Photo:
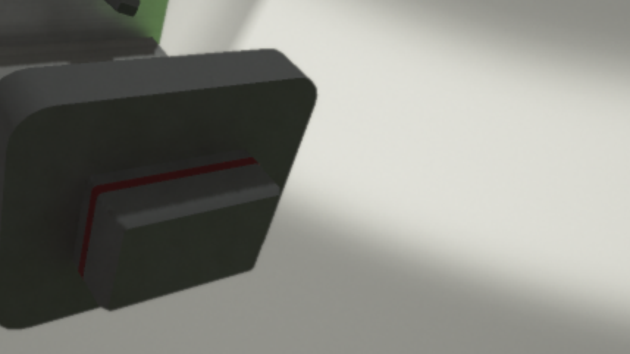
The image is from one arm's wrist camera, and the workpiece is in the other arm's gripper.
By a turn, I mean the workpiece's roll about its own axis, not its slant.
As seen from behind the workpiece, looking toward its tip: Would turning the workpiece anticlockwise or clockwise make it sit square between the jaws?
Anticlockwise
